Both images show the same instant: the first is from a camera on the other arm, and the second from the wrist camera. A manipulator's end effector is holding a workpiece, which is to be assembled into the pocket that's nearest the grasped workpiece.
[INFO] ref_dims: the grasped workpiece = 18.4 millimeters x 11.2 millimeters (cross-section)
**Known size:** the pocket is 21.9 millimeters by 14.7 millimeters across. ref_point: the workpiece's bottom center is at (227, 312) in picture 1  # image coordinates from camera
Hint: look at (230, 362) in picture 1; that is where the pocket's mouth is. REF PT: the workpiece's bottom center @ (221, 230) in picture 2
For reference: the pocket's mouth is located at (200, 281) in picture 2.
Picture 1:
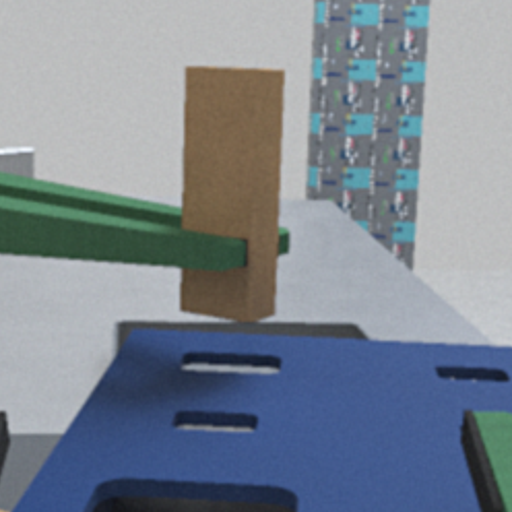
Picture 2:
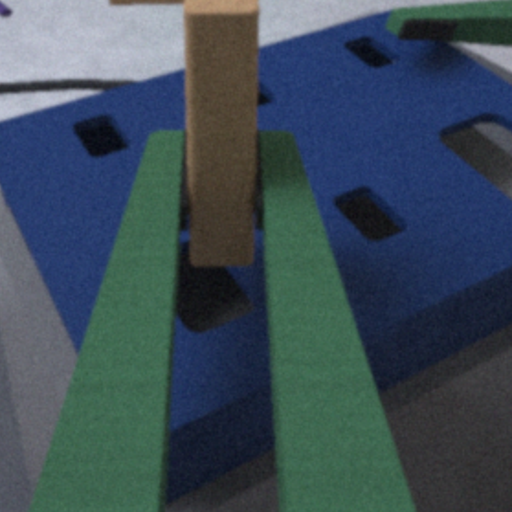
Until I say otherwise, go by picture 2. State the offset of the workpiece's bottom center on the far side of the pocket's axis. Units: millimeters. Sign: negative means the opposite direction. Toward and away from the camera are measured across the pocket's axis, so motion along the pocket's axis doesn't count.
+1.2
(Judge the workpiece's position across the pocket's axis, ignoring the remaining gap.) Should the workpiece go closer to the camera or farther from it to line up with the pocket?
Closer
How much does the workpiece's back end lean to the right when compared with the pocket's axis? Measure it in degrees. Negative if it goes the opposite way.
0
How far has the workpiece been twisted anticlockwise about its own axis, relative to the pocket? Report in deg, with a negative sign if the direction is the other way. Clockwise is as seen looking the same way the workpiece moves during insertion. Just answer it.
-28
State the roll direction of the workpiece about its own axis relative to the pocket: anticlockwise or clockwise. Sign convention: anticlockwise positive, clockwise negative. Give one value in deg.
-28
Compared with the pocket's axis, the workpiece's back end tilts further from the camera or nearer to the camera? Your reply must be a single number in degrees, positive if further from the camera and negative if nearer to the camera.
0
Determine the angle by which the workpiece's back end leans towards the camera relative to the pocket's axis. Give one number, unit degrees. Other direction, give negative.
0
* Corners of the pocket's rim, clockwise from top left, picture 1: (184, 351), (282, 355), (280, 374), (176, 369)
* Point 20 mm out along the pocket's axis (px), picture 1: (233, 271)
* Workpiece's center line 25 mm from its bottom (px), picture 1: (231, 195)
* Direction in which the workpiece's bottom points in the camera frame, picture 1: [-0.03, 0.98, 0.18]
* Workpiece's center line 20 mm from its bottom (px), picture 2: (221, 143)
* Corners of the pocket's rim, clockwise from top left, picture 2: (141, 258), (208, 232), (263, 307), (191, 338)
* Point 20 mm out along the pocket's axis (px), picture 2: (199, 201)
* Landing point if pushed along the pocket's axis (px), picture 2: (221, 276)
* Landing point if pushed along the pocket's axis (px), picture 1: (225, 367)
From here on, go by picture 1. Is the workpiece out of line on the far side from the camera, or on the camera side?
On the camera side, 4.1 mm.
